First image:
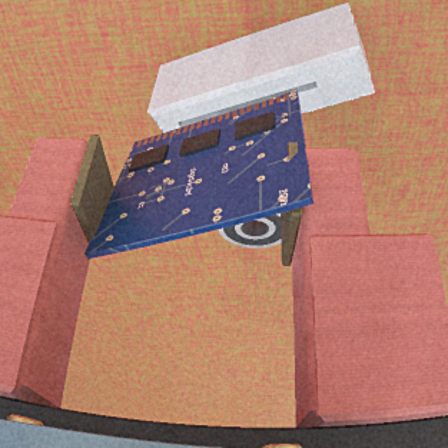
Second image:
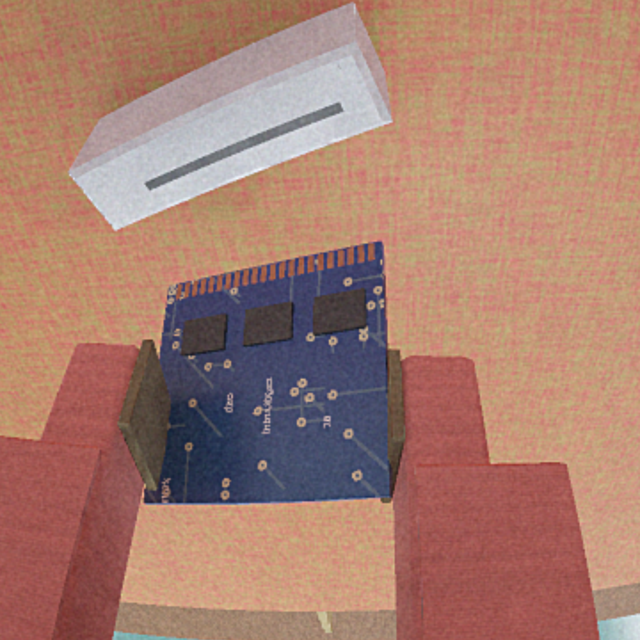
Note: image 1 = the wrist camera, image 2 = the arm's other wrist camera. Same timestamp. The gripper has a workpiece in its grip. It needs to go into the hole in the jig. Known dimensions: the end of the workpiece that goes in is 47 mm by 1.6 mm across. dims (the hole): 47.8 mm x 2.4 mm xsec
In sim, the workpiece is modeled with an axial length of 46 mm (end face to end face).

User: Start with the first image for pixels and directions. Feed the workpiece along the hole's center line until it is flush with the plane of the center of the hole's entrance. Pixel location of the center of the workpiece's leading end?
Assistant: (219, 69)
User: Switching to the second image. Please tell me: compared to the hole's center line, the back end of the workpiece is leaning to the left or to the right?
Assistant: right
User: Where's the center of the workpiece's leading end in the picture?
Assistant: (268, 265)
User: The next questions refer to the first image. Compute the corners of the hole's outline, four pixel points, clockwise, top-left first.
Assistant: (177, 122), (315, 81), (317, 87), (180, 127)
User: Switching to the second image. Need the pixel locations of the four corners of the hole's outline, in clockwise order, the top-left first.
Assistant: (143, 183), (339, 101), (344, 111), (149, 190)
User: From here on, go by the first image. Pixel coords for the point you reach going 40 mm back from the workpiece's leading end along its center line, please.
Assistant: (194, 212)
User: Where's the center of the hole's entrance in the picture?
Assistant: (244, 105)
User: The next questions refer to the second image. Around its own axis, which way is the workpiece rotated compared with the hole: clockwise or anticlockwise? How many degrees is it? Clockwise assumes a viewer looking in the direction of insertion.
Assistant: clockwise, 2°
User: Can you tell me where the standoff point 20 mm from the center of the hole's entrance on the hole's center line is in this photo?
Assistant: (223, 204)
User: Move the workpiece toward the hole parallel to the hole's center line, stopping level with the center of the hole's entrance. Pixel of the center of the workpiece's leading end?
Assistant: (276, 200)
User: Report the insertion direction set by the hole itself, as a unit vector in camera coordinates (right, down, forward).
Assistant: [0.01, -0.72, 0.69]
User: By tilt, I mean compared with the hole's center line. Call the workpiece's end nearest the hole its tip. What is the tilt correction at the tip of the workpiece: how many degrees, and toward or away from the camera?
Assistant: 16° away from the camera
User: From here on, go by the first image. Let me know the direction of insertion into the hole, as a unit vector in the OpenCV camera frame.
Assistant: [0.05, -0.66, 0.75]
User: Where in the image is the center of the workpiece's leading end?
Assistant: (213, 119)
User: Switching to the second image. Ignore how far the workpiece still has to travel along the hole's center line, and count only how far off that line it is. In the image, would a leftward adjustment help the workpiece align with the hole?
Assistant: Yes
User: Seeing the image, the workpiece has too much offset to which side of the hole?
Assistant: The right
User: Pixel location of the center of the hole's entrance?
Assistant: (237, 147)
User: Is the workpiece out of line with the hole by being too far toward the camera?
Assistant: No
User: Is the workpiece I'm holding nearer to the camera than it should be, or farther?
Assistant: It's farther than it should be.
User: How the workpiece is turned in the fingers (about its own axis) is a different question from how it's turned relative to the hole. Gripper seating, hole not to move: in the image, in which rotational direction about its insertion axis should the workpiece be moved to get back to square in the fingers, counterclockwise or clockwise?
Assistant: Clockwise
